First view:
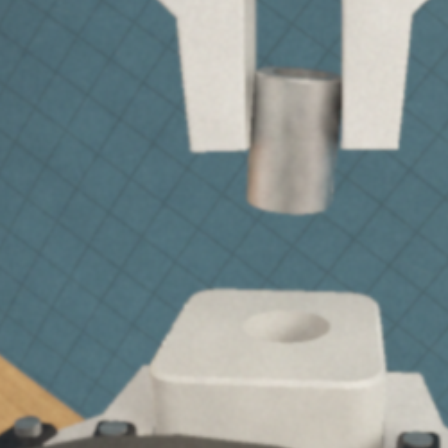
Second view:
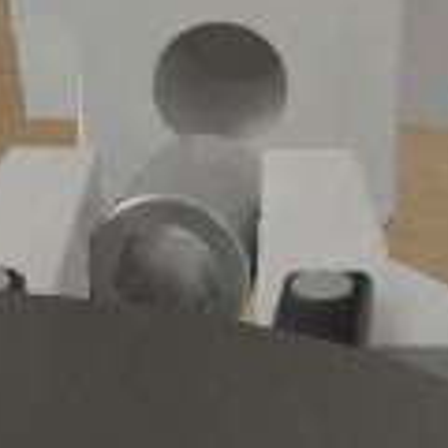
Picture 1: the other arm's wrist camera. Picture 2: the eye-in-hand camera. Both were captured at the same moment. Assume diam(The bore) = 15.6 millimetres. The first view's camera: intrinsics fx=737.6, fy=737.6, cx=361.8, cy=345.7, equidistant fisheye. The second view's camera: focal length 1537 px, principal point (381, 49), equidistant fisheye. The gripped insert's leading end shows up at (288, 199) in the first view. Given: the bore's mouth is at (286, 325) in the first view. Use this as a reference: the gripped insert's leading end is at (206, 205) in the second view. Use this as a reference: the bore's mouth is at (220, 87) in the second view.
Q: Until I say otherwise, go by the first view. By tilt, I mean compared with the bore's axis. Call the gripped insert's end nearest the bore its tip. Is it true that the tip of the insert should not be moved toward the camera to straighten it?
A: No
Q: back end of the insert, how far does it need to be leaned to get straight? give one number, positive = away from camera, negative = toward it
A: +7°
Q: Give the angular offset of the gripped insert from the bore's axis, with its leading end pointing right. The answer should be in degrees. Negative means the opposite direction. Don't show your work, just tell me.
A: -4
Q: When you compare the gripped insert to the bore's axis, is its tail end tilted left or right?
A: Right
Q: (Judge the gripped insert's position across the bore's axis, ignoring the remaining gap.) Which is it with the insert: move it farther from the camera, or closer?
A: Move it closer to the camera, 5.6 mm.
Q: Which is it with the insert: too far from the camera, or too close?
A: Too far from the camera, 5.6 mm.
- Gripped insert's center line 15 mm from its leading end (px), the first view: (296, 116)
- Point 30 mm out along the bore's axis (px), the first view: (288, 157)
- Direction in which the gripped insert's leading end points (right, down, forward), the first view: [-0.11, 0.87, 0.48]
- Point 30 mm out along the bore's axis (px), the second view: (195, 185)
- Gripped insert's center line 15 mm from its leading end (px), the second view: (180, 250)
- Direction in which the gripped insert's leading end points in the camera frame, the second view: [0.05, -0.18, 0.98]
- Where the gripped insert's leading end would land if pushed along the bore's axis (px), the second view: (223, 133)
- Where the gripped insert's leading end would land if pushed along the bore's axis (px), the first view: (287, 314)
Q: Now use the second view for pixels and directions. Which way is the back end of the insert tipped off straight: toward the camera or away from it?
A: The back end is tipped toward the camera.
